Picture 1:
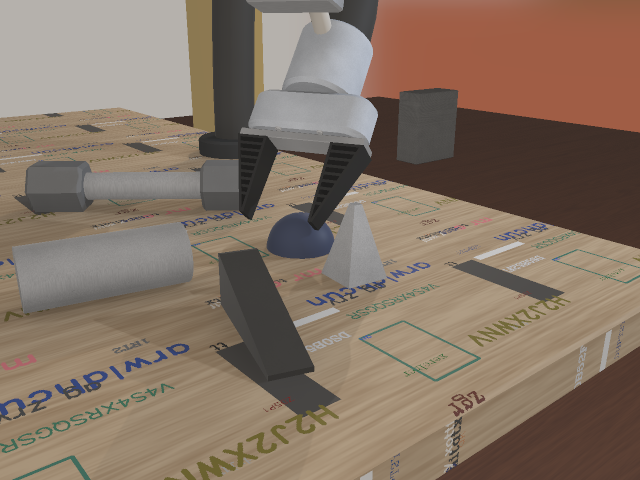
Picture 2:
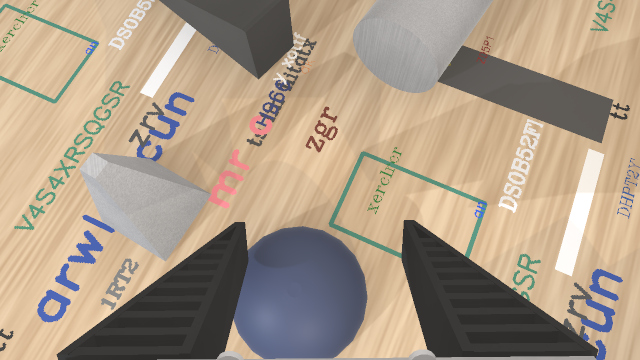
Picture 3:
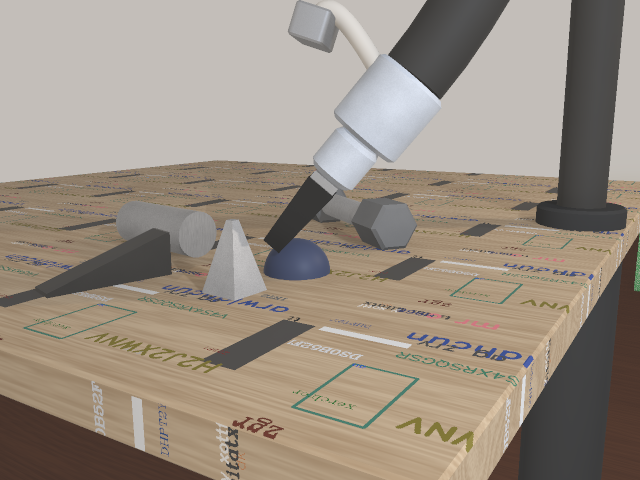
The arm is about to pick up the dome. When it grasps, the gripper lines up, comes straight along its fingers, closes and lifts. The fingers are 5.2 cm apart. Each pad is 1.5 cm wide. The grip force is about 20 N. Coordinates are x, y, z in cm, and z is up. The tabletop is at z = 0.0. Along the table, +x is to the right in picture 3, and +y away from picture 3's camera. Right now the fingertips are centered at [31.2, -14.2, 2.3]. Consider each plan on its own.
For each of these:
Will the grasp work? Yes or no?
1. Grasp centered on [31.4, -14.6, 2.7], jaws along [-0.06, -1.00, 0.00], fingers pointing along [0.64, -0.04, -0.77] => No
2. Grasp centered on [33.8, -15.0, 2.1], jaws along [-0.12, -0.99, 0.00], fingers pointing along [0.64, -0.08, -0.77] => No
